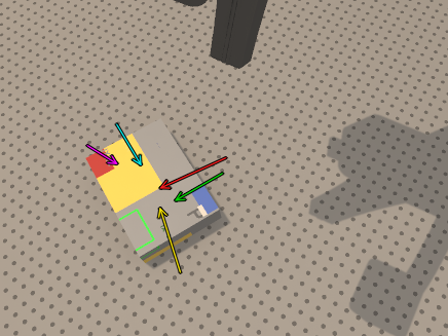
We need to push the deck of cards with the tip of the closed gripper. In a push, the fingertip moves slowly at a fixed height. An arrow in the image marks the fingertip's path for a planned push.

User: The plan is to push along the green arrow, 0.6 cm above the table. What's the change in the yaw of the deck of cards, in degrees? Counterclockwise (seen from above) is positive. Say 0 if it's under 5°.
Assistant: -17

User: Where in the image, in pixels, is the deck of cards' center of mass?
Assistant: (153, 187)

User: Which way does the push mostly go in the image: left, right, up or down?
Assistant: left

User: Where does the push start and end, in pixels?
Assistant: From (222, 173) to (175, 200)
